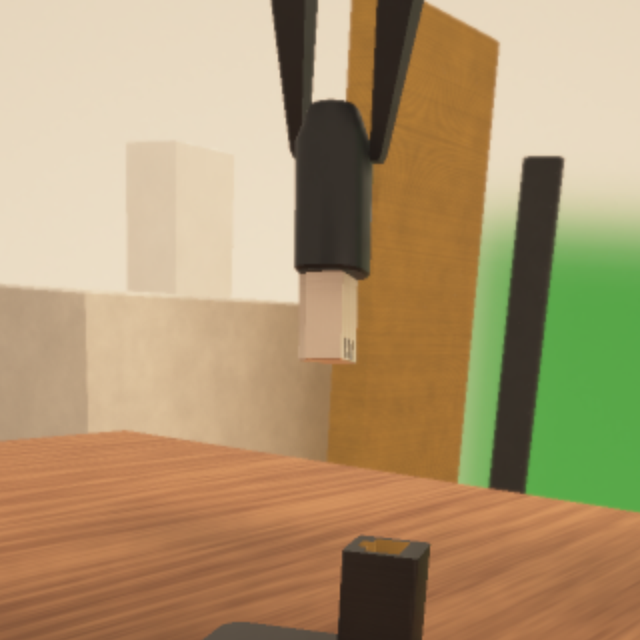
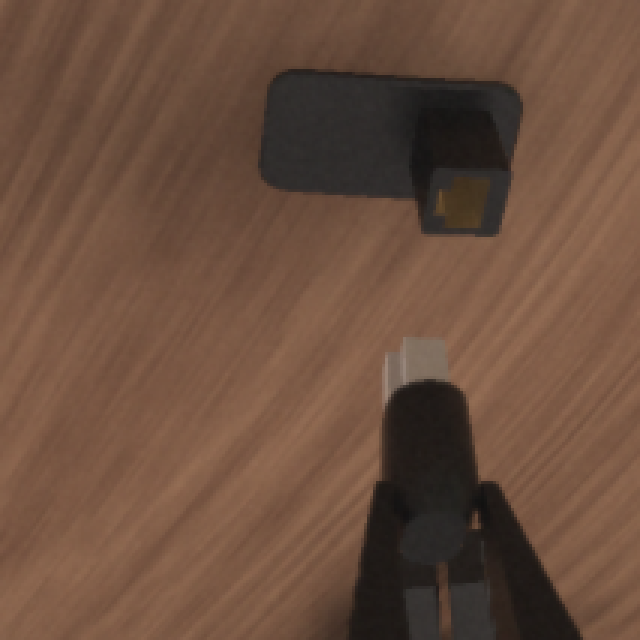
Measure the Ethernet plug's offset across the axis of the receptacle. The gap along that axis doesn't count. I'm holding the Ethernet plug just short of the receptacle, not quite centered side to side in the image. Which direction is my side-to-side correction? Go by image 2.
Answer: Rightward.
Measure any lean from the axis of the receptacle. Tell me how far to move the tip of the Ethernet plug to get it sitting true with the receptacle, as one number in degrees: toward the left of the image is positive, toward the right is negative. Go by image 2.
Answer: 2°
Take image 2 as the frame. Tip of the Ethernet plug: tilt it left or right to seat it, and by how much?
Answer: Left by 2°
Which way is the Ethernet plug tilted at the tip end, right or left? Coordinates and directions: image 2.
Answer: Right
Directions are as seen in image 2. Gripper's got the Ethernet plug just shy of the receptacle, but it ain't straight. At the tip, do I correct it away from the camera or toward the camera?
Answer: Toward
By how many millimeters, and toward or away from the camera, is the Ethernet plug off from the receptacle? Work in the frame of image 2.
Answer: 6.2 mm away from the camera.
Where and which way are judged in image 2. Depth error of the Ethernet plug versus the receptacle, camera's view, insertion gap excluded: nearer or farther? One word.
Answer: farther
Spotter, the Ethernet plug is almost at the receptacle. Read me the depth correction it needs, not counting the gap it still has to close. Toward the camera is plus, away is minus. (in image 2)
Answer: +6.2 mm
